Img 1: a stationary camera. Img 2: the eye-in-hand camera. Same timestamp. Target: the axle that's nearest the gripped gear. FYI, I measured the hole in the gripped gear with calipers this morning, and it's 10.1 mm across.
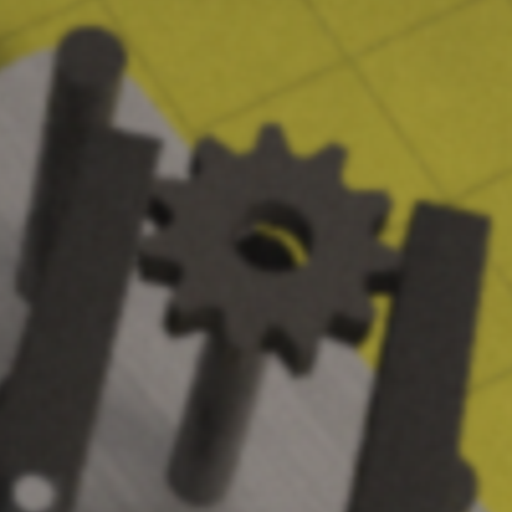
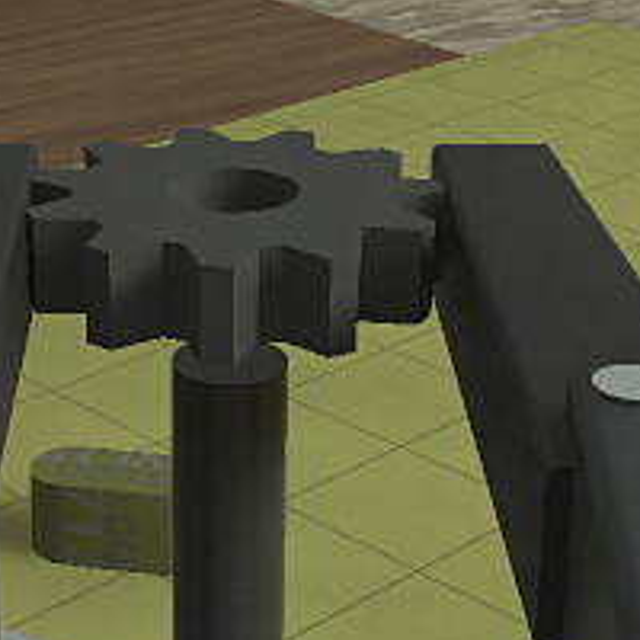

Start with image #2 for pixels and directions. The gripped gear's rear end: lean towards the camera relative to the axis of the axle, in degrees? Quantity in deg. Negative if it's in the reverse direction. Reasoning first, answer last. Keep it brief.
If it were straight, the gripped gear would be seen about 68° from end-on
It's seen about 68° from end-on
Its rear end leans 68 - 68 = 0°
Answer: 0

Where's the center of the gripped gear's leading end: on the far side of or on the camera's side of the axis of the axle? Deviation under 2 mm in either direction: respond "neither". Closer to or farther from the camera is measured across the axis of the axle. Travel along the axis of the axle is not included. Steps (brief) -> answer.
Image #2: leading end at (233, 280), axle at (229, 359)
Image #1: leading end at (264, 264), axle at (261, 263)
Let g be the gap along the axis, d the offset away from image #2's camera, and s the offset to the right in image #2
s ≈ 0.3 mm
In image #2 it looks 6.0 mm out along the axis: 0.91 g + 0.41 d = 6.0
In image #1 it looks 0.0 mm out along the axis: 0.48 g + 0.88 d + 0.03 s = 0.0
Solving: g = 8.7 mm, d = -4.8 mm
Answer: camera's side
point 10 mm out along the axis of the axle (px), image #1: (271, 226)
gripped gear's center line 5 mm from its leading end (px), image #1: (270, 245)
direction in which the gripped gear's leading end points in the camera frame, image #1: [0.00, 0.47, 0.88]
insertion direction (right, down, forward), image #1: [0.00, 0.47, 0.88]
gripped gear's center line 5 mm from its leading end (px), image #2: (233, 218)
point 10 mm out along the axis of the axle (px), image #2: (230, 243)
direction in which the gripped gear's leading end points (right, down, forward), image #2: [0.00, 0.94, 0.35]
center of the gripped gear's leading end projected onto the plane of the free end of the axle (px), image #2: (232, 384)
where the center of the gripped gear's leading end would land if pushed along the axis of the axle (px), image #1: (255, 296)
